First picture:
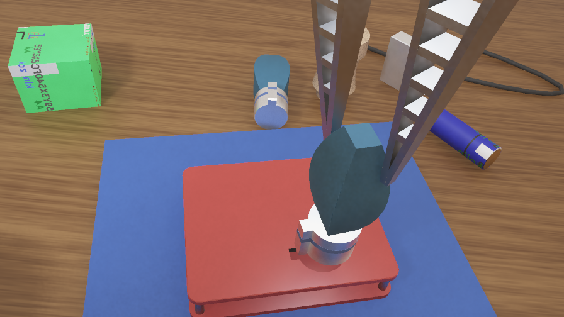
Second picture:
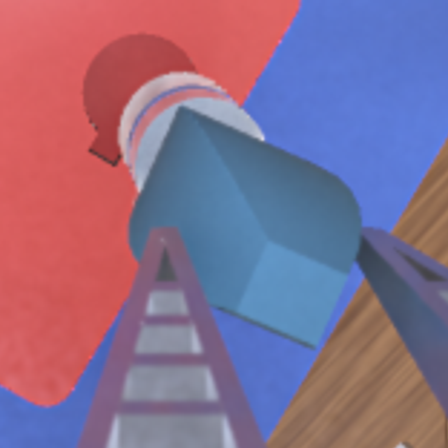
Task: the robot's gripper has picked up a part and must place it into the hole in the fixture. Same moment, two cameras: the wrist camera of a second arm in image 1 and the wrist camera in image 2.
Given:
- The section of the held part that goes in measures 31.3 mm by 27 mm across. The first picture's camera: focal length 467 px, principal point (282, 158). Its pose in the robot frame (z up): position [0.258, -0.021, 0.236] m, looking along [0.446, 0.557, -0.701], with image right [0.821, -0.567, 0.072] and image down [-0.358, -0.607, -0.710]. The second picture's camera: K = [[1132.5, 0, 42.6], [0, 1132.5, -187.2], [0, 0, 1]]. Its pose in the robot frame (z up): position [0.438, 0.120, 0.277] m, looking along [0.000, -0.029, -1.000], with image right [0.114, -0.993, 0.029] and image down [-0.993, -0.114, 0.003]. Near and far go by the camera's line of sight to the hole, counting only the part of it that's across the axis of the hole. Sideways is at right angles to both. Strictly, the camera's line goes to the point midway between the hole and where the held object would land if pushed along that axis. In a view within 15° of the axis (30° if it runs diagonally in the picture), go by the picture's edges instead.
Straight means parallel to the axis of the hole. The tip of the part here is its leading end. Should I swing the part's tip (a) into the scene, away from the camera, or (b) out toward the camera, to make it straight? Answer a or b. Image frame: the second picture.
a

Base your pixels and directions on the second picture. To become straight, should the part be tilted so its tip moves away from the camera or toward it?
It should be tilted so its tip moves away from the camera.

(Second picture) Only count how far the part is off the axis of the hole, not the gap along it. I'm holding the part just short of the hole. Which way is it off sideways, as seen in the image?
Right.

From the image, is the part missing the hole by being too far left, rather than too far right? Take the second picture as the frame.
No

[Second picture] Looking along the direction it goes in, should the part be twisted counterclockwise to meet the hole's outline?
No.

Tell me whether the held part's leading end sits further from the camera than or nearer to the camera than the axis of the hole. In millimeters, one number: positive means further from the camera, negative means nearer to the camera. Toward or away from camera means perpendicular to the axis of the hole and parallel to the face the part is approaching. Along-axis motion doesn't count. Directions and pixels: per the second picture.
6.7

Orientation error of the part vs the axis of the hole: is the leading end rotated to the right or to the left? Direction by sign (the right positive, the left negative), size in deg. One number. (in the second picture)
-3

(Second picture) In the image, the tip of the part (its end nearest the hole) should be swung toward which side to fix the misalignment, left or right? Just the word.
right
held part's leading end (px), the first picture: (327, 244)
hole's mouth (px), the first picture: (320, 251)
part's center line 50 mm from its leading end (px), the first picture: (347, 184)
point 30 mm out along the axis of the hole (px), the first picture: (328, 218)
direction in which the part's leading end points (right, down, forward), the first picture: [-0.10, 0.67, 0.73]
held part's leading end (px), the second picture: (179, 132)
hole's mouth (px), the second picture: (141, 92)
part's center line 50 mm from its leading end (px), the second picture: (238, 216)
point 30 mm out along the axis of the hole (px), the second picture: (158, 128)
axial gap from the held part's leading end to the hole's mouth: 17.8 mm
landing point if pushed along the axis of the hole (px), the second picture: (168, 111)
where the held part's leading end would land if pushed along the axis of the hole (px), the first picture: (323, 262)
